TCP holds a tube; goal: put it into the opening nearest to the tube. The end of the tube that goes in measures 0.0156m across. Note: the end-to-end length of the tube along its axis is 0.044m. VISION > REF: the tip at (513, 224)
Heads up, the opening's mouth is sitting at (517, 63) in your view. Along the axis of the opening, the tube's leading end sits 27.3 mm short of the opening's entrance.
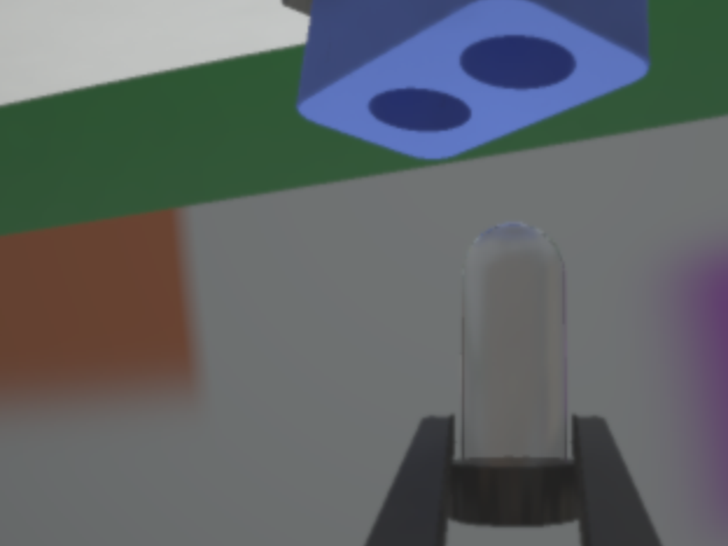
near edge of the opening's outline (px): (518, 35)
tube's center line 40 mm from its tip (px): (513, 489)
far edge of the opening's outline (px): (516, 89)
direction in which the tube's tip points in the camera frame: [0.00, -0.96, 0.27]
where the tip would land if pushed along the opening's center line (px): (519, 64)

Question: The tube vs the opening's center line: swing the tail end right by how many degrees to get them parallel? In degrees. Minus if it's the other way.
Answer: -2.1

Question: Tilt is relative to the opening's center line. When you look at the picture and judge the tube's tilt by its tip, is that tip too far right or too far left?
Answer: The tip is too far left.

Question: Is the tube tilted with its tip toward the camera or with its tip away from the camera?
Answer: It's tilted 8.2° with its tip toward the camera.

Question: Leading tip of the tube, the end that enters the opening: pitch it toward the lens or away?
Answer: Away
